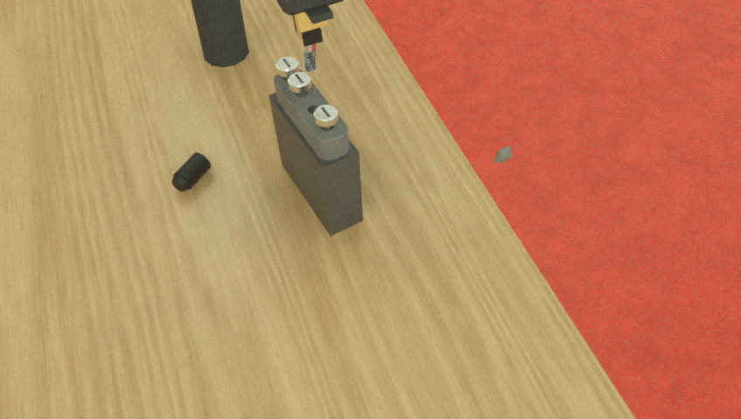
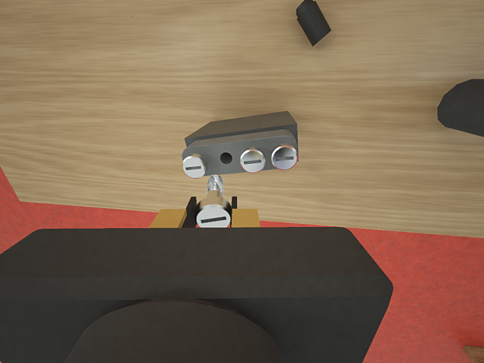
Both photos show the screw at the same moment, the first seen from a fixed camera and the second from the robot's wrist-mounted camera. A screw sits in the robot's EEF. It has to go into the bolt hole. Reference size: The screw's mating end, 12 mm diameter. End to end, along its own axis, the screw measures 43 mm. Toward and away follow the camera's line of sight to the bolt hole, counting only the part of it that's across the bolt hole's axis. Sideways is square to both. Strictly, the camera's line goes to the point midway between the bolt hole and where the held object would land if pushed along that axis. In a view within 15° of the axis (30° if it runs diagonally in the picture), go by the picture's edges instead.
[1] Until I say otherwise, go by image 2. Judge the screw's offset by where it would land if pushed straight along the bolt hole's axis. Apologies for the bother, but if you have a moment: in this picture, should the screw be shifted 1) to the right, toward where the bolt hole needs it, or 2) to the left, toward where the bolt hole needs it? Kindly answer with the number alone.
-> 2

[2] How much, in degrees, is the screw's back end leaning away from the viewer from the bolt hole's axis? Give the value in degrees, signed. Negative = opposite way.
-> 2

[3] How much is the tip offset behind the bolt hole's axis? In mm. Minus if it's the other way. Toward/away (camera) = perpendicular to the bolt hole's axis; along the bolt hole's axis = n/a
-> 0.4

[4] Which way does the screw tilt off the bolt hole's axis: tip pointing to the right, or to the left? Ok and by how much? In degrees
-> left, 14 degrees
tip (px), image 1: (309, 69)
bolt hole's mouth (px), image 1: (313, 109)
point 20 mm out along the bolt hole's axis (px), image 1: (312, 94)
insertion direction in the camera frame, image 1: [0.03, 0.62, 0.78]
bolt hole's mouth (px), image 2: (226, 158)
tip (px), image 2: (215, 180)
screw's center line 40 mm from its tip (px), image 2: (213, 216)
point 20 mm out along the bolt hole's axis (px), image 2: (221, 165)
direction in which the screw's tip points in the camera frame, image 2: [-0.08, -0.56, 0.82]
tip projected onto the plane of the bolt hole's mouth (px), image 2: (227, 159)
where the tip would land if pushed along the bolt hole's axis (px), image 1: (314, 108)

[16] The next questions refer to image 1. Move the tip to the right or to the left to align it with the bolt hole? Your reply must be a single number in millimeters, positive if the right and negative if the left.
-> -0.8
